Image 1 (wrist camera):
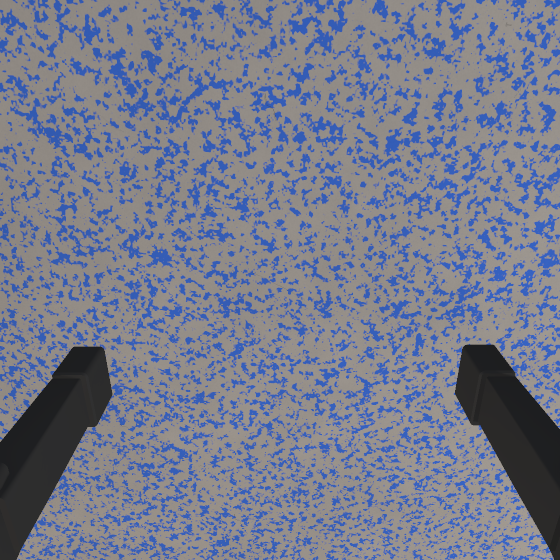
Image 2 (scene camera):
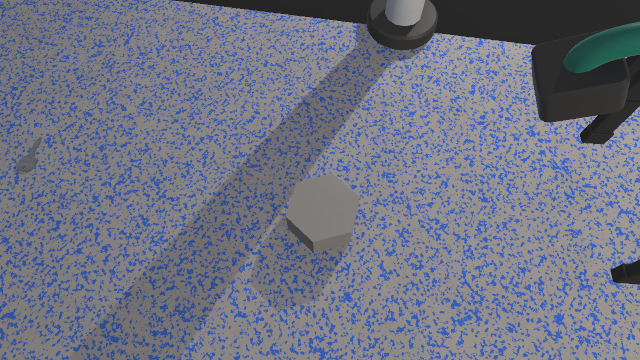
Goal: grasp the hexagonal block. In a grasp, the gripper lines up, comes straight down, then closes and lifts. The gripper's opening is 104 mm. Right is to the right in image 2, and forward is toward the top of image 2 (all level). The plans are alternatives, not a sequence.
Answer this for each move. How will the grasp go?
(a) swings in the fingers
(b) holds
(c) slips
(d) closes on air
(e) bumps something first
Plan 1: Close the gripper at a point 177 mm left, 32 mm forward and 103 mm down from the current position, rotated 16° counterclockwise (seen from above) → c
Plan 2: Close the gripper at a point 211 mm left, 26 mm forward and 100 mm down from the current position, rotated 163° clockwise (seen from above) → b
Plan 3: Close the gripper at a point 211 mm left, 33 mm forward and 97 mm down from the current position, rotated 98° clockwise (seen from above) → b
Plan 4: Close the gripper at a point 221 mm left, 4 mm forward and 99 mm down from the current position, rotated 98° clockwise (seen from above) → c
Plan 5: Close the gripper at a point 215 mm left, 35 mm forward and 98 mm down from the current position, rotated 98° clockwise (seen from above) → b
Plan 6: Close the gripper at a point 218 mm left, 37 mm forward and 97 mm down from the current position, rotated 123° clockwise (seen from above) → b
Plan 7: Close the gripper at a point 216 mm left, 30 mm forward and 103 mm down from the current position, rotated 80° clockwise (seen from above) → b
